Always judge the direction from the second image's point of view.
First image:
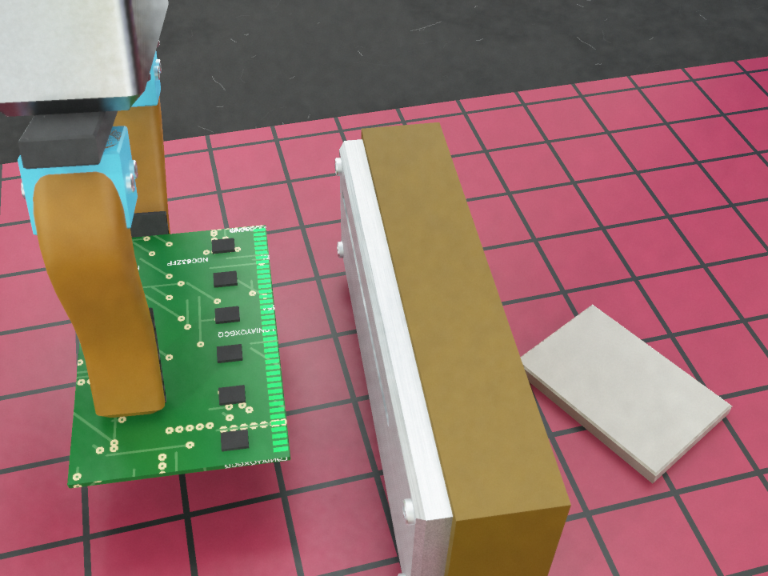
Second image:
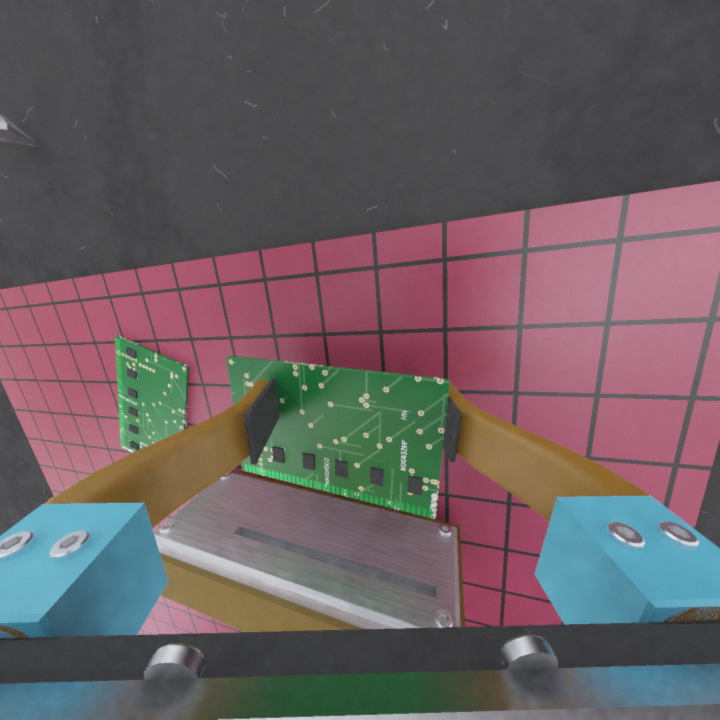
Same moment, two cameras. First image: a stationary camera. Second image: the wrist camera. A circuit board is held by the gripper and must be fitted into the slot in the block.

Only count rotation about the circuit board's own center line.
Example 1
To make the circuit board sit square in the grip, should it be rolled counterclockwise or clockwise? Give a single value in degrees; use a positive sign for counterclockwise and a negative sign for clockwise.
19

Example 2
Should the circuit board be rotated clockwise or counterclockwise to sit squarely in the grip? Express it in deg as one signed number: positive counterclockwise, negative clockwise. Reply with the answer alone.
19
